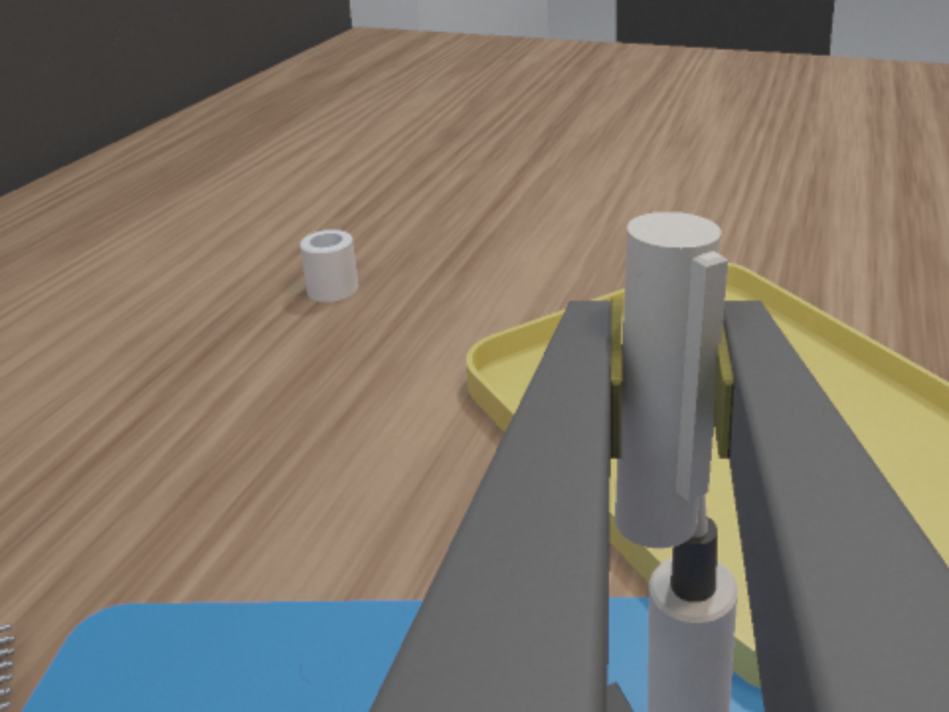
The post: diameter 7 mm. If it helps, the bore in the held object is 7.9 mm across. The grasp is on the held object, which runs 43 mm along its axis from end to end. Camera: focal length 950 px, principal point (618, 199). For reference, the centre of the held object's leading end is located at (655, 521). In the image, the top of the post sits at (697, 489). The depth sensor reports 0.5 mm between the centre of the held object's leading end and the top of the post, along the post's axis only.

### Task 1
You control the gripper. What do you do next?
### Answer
Tilt the held object's top 4° closer to the camera, pivoting on its bottom. Move the held object 5.6 mm right and 7.4 mm farther from the camera. Then slide it straight on.
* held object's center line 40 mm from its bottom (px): (672, 250)
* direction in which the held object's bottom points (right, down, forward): [-0.04, 0.94, 0.35]
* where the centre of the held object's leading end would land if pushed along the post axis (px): (655, 524)
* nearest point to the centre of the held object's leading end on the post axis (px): (697, 486)
